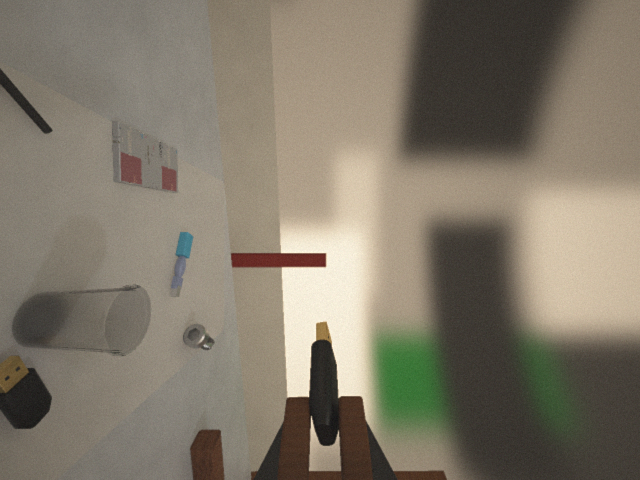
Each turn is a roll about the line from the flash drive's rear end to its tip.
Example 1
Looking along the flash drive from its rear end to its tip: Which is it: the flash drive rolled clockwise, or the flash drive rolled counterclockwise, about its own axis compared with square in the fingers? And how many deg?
Counterclockwise, 11°
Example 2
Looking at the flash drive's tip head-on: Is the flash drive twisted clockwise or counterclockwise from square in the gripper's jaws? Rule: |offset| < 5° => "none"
Clockwise
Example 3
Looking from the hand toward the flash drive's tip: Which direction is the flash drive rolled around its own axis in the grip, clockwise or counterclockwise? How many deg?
Counterclockwise, 11°
